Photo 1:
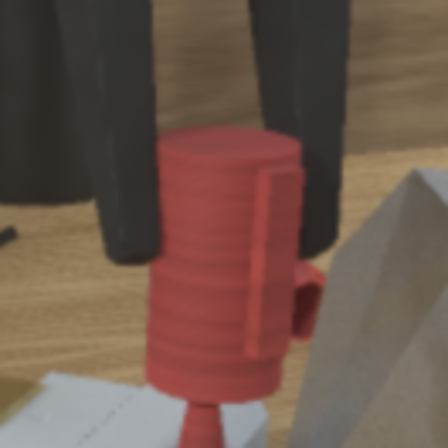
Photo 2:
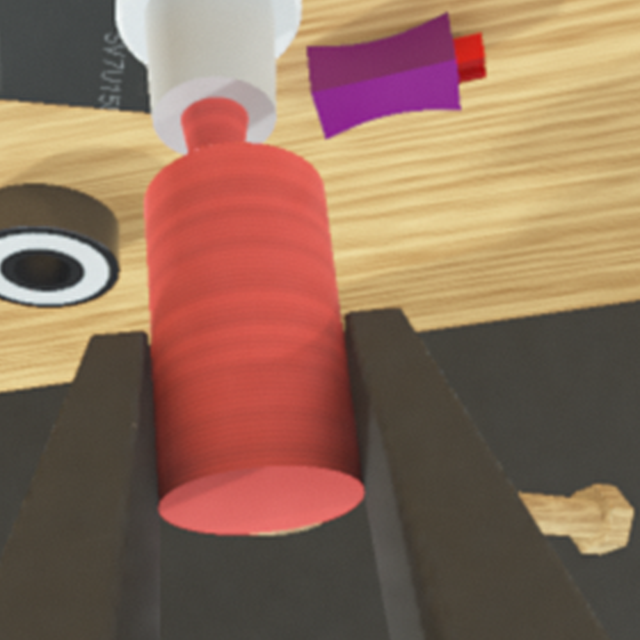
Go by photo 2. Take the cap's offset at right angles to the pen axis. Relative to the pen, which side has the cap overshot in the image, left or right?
Right

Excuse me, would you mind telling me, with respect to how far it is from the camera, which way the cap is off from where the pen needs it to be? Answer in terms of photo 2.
Too near the camera

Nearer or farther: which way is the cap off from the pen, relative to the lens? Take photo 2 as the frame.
Nearer
